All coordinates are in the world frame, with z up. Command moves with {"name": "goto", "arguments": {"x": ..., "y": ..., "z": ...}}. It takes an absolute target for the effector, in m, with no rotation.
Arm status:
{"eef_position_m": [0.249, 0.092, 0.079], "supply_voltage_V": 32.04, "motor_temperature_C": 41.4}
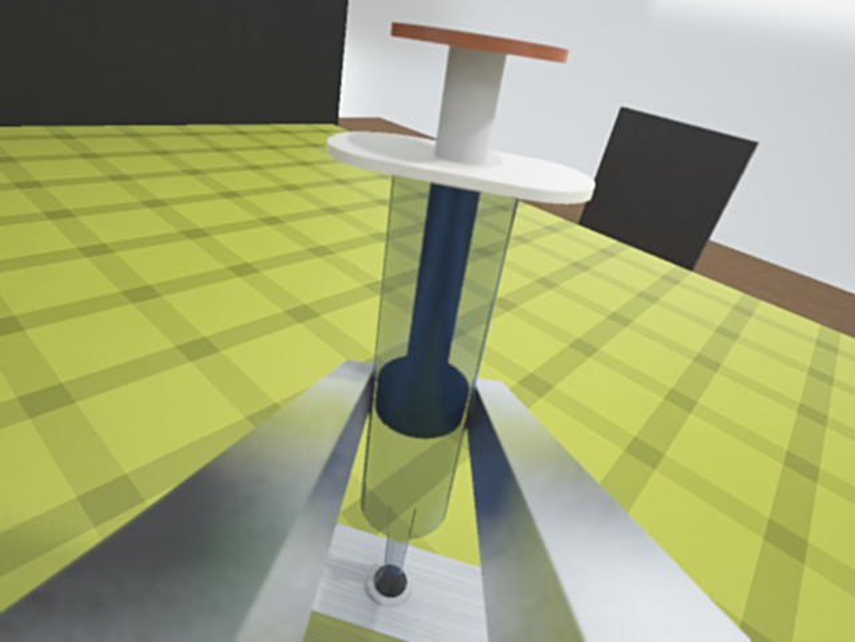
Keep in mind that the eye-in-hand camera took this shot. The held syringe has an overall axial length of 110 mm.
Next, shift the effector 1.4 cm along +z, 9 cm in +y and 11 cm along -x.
{"name": "goto", "arguments": {"x": 0.139, "y": 0.182, "z": 0.093}}
